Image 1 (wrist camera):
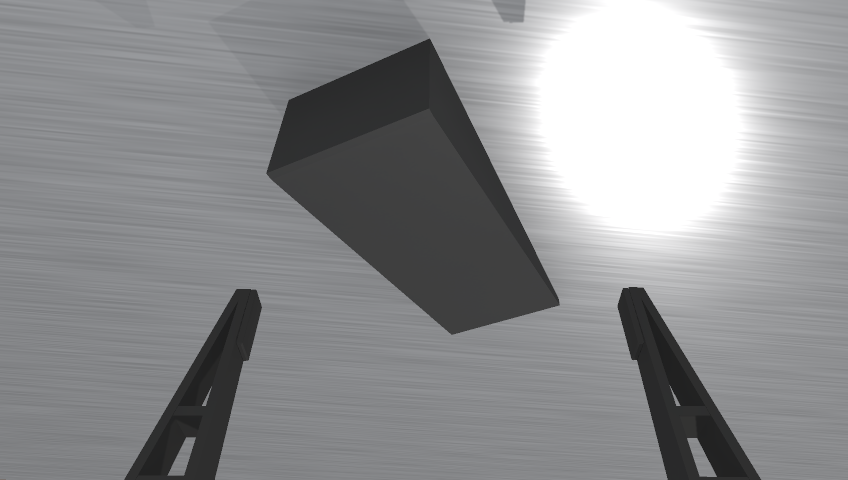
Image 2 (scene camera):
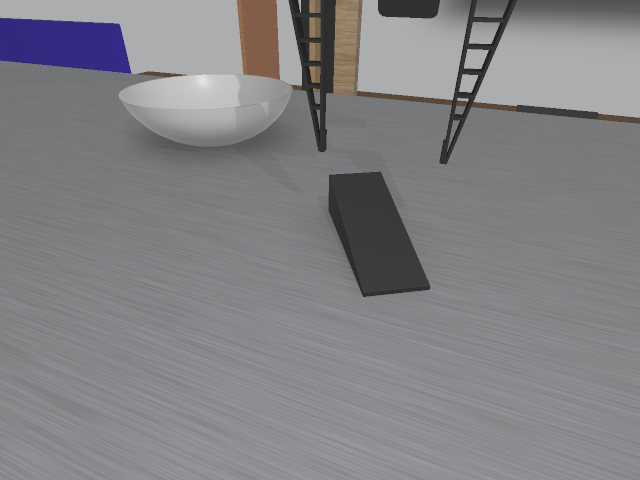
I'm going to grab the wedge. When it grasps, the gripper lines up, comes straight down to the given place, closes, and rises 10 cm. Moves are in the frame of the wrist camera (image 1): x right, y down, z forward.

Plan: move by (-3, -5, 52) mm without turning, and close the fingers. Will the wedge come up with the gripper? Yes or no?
No

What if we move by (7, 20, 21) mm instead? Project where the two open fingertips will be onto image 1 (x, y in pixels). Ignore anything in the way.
(311, 371) and (622, 371)

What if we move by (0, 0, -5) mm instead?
(253, 300) and (626, 298)

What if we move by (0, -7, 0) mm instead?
(259, 263) and (619, 261)

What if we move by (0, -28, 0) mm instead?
(259, 168) and (619, 165)

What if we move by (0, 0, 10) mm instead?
(272, 292) and (607, 291)

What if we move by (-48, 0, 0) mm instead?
(36, 297) and (393, 296)

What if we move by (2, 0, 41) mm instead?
(306, 284) and (581, 283)
